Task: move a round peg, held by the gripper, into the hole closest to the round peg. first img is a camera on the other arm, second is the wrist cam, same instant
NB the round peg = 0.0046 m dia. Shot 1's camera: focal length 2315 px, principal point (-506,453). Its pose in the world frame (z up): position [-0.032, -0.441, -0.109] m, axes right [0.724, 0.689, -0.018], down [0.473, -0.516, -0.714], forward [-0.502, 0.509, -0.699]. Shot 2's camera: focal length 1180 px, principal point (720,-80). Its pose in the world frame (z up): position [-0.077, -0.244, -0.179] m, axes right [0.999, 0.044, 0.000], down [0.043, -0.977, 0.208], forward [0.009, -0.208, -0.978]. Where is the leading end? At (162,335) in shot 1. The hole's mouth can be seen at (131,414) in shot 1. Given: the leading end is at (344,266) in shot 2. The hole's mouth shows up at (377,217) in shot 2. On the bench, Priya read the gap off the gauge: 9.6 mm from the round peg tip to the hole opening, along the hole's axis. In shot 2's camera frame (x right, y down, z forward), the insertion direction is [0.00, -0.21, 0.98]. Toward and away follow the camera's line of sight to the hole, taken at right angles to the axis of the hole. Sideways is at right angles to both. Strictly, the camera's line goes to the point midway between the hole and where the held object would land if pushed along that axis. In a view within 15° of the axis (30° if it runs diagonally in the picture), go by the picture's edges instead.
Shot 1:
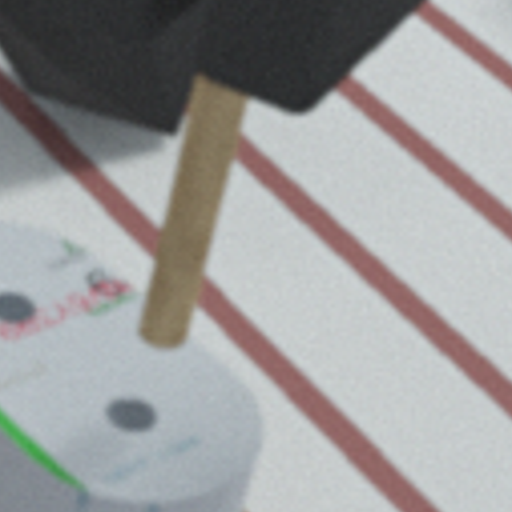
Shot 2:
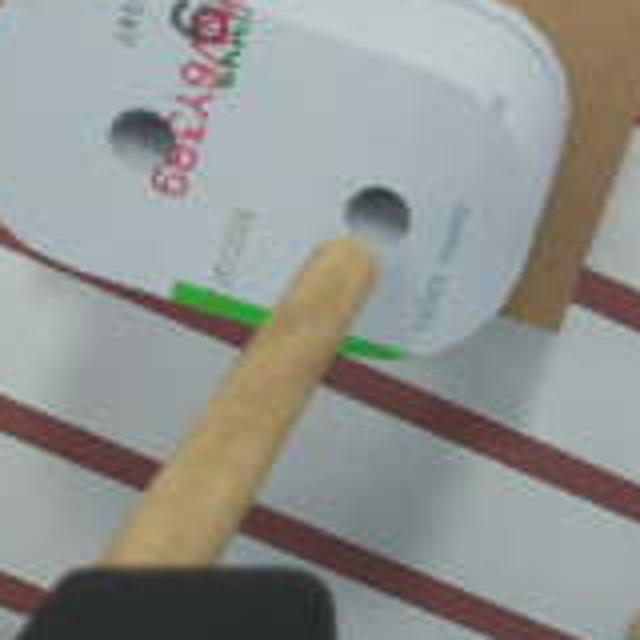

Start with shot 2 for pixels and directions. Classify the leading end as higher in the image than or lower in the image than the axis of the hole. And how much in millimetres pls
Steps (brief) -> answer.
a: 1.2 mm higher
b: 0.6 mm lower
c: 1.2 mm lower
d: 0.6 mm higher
Leading end at (344,266), hole at (377,217)
Gap along the axis ≈ 9.6 mm
Pushed straight in, it lands at (384,202)
Its miss has a component of 15.0 px up in the image
Scale that way ≈ 12.42 px/mm
Offset = 15.0 / 12.42 = 1.2 mm
Answer: a

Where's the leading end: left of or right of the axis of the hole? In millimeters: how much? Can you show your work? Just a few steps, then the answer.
Leading end at (344,266), hole at (377,217)
Gap along the axis ≈ 9.6 mm
Pushed straight in, it lands at (384,202)
Its miss has a component of 8.1 px right
Scale that way ≈ 13.37 px/mm
Offset = 8.1 / 13.37 = 0.6 mm
Answer: right, 0.6 mm
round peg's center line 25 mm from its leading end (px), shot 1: (216,115)
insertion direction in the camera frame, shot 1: [0.02, 0.71, 0.70]
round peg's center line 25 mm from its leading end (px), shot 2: (176,534)
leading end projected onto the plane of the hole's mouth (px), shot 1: (143,410)

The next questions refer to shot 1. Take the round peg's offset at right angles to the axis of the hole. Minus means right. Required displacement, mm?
1.0 mm
